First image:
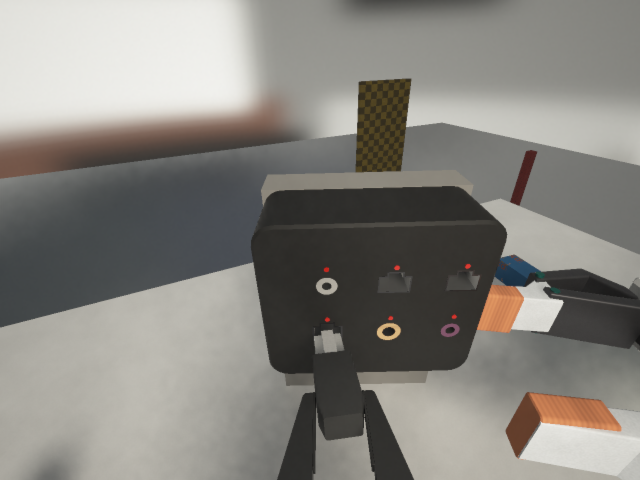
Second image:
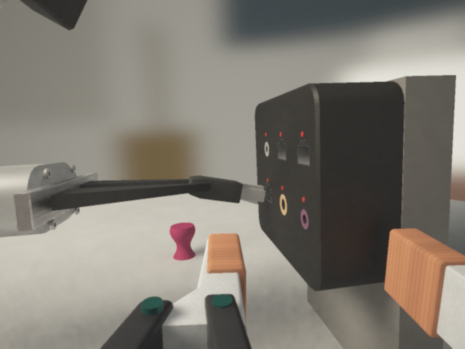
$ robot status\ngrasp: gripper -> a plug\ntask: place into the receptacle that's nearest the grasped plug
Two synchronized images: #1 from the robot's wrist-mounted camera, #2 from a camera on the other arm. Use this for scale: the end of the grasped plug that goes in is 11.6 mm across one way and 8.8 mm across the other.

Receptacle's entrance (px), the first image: [327, 333]
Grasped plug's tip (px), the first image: [327, 340]
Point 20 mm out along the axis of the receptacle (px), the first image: [328, 371]
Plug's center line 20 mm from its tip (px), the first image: [333, 372]
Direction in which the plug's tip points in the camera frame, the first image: [-0.09, -0.30, 0.95]
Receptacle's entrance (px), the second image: [268, 194]
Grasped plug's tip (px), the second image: [261, 195]
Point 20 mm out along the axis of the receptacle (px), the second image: [235, 197]
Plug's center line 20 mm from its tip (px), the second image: [229, 190]
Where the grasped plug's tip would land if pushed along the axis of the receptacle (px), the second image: [268, 194]
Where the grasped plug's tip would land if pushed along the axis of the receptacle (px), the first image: [327, 333]

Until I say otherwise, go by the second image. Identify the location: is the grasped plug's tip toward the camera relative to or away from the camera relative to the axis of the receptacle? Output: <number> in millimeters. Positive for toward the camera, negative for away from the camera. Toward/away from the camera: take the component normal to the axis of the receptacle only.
-0.2

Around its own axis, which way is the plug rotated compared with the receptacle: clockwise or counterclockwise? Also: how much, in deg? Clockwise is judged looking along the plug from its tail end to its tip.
2° counterclockwise

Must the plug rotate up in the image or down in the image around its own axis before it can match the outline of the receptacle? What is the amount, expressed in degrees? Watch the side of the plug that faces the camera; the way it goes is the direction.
2° down

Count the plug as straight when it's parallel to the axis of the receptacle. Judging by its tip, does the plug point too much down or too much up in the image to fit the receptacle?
down

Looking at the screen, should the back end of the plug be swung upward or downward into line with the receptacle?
downward

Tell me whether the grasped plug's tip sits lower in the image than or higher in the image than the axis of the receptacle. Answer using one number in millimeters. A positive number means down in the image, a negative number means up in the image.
0.1

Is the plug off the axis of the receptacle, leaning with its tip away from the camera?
Yes

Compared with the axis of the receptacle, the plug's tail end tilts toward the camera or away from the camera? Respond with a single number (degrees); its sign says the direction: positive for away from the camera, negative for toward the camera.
-8

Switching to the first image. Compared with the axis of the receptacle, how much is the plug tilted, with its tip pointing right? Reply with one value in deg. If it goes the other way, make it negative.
-5

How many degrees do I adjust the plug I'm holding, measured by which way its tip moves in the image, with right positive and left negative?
5°
